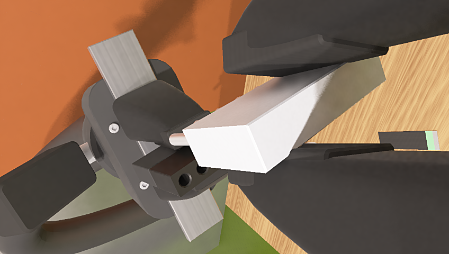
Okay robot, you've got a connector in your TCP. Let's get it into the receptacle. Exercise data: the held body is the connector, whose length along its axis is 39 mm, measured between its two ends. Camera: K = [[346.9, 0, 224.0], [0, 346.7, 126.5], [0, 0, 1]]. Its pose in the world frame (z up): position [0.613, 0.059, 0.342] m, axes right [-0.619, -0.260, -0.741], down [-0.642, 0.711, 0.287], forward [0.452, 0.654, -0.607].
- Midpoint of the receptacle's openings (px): [218, 156]
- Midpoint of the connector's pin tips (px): [219, 113]
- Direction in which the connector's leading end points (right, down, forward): [-0.56, 0.04, 0.83]
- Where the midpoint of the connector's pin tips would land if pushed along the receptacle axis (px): [181, 112]
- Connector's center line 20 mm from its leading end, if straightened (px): [268, 114]
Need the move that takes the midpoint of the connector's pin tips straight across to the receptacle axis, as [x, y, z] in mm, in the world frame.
[-13.1, 14.4, -11.0]
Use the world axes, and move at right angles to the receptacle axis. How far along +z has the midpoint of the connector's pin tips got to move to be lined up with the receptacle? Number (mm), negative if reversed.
-11.0
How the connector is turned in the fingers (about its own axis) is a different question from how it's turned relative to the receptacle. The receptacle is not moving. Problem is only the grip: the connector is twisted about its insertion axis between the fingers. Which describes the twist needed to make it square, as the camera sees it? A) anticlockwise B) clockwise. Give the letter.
B
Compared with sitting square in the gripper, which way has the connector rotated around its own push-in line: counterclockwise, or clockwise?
It has rotated counterclockwise, by 25 degrees.
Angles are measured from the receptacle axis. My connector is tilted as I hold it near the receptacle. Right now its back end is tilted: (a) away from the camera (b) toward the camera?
b
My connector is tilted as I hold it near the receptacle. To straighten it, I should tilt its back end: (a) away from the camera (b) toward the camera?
a
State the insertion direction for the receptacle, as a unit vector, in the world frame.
[0.76, 0.65, -0.05]
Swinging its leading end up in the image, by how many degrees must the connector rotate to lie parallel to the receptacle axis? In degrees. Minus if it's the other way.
+4
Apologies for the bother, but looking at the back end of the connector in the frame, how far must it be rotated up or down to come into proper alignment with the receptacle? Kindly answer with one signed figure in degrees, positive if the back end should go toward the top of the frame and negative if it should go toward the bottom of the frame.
-4°
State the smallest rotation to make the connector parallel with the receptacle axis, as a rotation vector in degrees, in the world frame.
[1, -1, -5]
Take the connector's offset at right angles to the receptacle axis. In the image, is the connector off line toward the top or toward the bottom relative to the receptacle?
Toward the top
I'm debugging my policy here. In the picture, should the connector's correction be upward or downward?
Downward
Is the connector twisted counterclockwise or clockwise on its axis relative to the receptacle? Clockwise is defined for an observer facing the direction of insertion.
Clockwise
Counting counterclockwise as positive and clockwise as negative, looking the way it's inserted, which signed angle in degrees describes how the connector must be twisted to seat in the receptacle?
2°
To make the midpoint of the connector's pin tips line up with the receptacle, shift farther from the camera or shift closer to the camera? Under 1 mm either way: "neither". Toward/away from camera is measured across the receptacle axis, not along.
Farther
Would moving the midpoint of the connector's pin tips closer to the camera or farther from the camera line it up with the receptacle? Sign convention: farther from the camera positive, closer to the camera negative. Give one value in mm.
+17.6
